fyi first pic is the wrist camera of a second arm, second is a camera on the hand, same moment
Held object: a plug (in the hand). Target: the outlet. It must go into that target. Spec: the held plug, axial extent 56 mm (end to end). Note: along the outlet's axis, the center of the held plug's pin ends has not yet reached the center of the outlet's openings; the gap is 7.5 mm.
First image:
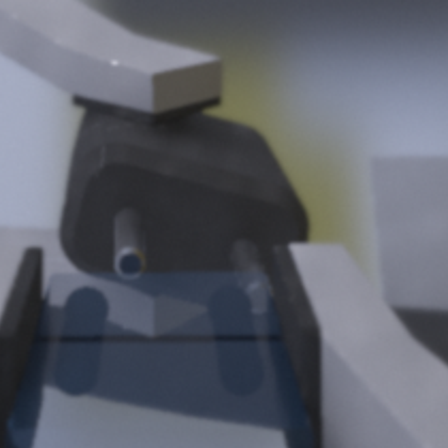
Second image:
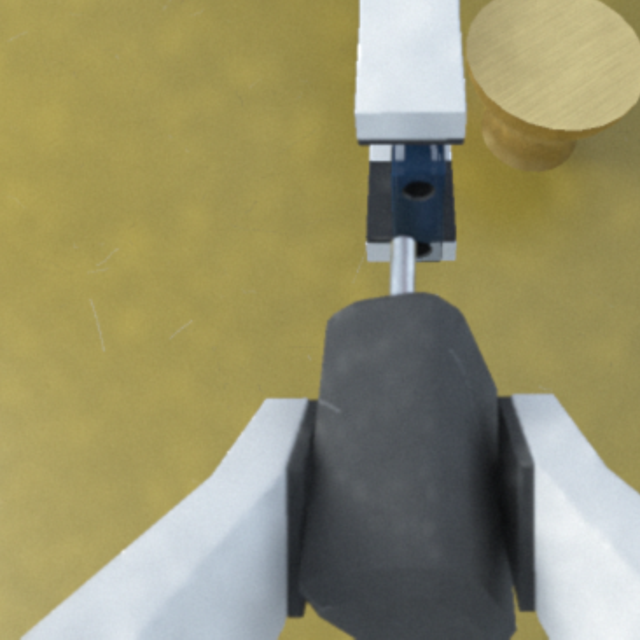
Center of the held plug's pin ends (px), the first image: (194, 281)
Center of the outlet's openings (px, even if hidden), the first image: (158, 308)
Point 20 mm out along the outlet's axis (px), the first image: (157, 247)
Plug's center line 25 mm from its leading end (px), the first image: (181, 214)
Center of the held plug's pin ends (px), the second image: (417, 271)
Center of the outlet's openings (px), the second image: (418, 222)
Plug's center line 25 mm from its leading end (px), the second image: (417, 403)
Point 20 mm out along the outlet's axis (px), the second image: (420, 319)
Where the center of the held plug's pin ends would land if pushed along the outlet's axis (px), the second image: (417, 237)
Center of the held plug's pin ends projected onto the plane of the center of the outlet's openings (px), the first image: (197, 307)
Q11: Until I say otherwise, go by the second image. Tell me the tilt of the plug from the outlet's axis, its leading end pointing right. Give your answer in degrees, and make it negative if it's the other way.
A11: 1
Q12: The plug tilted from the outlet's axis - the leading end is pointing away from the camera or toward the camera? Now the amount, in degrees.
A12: 2 deg away
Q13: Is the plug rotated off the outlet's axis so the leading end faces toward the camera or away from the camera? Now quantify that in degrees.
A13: 2 deg away
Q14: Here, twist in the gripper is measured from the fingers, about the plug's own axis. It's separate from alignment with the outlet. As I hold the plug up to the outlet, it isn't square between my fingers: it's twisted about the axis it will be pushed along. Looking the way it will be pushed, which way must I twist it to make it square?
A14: Clockwise
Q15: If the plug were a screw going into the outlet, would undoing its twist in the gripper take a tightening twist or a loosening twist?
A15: It would take a tightening twist of 16 degrees.
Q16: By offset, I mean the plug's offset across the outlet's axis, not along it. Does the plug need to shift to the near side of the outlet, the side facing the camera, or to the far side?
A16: near
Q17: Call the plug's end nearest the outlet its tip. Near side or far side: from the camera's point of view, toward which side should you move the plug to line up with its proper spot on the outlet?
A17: Near side
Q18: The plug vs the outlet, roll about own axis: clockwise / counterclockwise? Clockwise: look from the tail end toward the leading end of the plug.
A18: Counterclockwise
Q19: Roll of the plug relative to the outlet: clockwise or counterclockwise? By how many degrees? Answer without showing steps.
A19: 16 deg counterclockwise
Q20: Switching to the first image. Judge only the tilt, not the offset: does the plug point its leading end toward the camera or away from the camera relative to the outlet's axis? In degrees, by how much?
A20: 1 deg away
